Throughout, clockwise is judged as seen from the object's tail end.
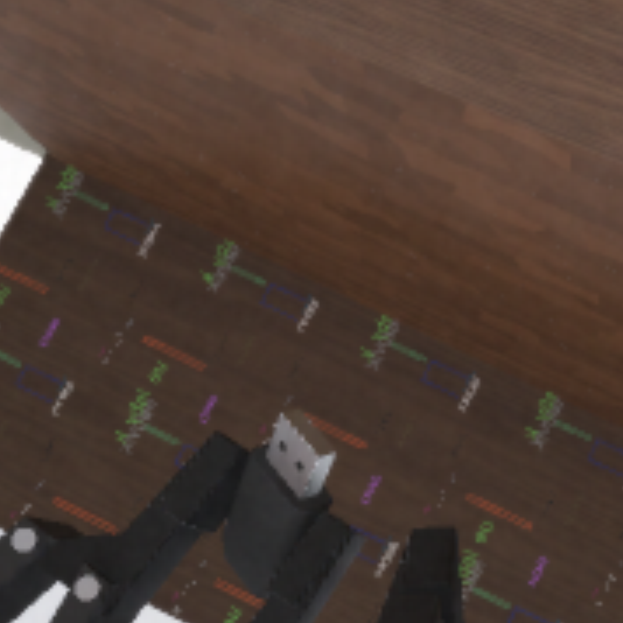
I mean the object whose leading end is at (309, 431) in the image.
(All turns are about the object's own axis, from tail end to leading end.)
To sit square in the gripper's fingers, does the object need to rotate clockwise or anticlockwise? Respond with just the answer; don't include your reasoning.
Clockwise
